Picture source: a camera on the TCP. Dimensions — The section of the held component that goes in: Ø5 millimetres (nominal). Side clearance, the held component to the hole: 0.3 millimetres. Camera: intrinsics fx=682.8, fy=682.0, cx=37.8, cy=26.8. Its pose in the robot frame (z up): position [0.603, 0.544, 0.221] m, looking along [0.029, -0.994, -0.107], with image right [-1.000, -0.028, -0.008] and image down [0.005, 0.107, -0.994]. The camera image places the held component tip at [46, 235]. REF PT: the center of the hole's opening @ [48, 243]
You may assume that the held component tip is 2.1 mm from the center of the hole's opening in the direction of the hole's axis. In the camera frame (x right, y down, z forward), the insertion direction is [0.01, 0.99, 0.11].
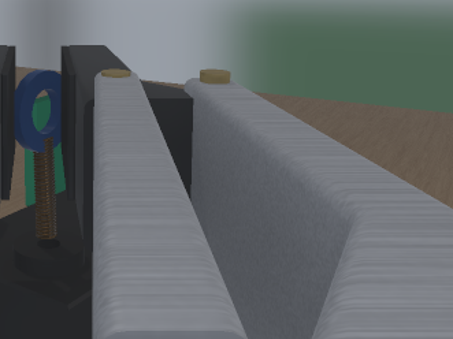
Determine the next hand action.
It's lined up and straight, so push it straight in.
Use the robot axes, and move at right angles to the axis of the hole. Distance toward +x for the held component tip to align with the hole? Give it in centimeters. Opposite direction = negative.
-0.04
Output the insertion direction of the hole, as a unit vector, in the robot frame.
[0.00, 0.00, -1.00]
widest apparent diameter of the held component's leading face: 21 px
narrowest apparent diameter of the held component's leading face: 8 px
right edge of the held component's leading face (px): [57, 235]
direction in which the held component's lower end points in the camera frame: [0.04, 1.00, 0.09]
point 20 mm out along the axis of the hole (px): [48, 160]
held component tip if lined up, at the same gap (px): [48, 235]
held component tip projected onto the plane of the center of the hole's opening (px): [46, 244]
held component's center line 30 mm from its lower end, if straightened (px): [45, 109]
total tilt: 2 degrees
